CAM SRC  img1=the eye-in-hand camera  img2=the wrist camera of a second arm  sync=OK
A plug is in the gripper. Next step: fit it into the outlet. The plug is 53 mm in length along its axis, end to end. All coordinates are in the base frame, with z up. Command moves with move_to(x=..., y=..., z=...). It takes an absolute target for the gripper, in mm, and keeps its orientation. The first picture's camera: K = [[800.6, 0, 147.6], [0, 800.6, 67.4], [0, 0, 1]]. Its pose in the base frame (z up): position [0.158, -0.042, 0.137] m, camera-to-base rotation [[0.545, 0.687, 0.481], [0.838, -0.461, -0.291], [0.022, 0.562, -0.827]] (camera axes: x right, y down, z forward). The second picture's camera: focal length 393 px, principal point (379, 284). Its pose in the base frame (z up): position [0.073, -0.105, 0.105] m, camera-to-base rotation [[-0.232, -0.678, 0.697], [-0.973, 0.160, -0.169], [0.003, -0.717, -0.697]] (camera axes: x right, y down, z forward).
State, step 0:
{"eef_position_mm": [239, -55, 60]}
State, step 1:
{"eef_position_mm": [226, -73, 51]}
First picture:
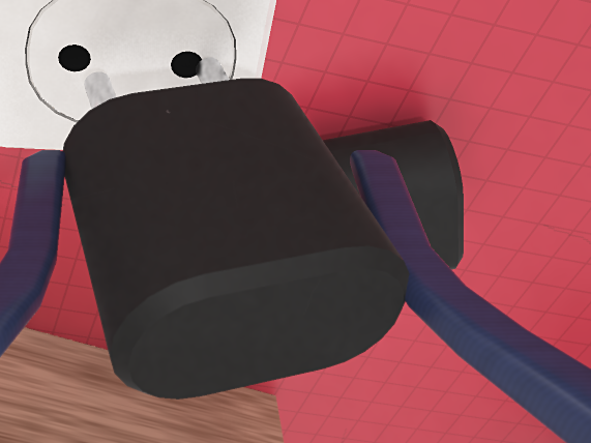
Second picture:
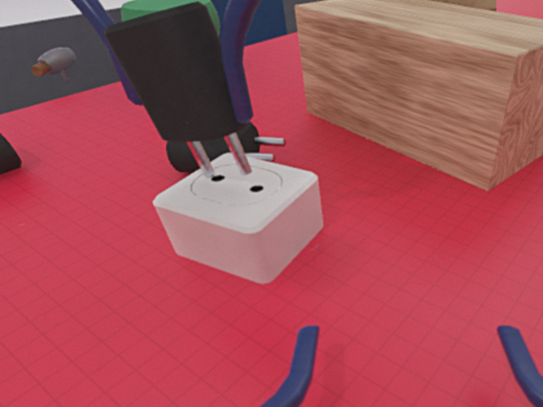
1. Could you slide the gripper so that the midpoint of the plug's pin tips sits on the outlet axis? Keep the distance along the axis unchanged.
move_to(x=223, y=-76, z=51)
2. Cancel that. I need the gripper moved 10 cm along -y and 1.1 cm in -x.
move_to(x=215, y=-173, z=51)
